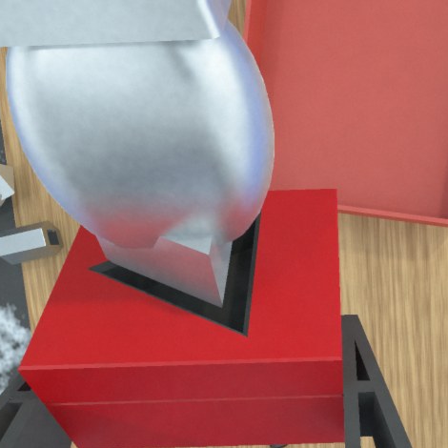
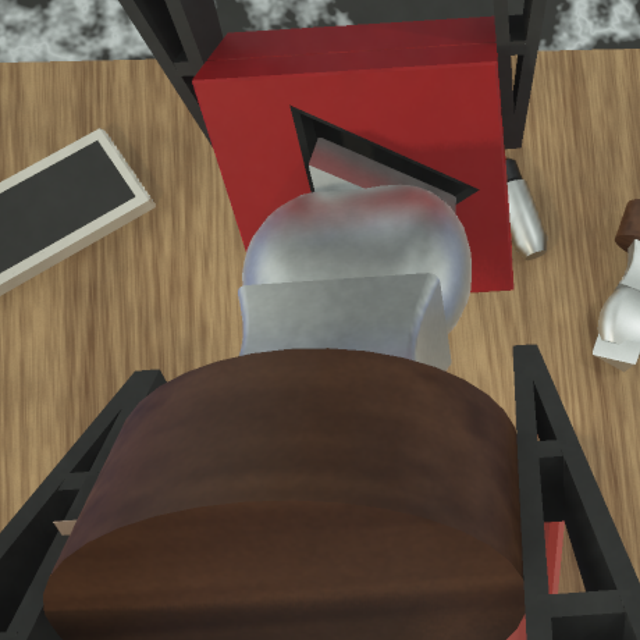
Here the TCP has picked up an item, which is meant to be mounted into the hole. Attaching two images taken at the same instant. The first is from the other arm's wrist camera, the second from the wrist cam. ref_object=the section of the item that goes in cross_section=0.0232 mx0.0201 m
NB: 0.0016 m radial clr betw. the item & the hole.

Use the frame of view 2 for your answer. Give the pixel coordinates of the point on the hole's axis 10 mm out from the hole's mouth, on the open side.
(362, 226)
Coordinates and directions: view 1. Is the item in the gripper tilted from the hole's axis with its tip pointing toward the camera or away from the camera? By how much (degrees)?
0 degrees
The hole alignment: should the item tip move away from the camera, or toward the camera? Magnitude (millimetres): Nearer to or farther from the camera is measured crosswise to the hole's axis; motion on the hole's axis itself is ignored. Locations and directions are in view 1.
Toward, 0.4 mm
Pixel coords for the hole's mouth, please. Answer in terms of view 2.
(368, 196)
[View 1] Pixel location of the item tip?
(190, 260)
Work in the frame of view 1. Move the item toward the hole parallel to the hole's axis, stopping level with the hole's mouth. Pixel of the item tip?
(192, 264)
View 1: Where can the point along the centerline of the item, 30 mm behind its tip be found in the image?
(133, 72)
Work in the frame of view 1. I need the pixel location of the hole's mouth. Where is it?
(199, 264)
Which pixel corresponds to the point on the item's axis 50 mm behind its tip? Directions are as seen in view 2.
(335, 396)
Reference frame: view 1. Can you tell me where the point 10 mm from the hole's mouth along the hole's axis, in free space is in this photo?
(184, 214)
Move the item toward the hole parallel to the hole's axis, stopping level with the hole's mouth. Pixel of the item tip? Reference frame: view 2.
(375, 196)
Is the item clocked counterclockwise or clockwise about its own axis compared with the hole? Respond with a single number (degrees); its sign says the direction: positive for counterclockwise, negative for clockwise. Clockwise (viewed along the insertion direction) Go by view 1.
0
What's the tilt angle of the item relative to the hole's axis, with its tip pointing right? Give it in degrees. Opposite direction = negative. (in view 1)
0
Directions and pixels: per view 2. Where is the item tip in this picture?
(375, 199)
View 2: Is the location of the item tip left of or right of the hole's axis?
Right
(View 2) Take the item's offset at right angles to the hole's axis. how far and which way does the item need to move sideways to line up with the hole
1.1 mm left
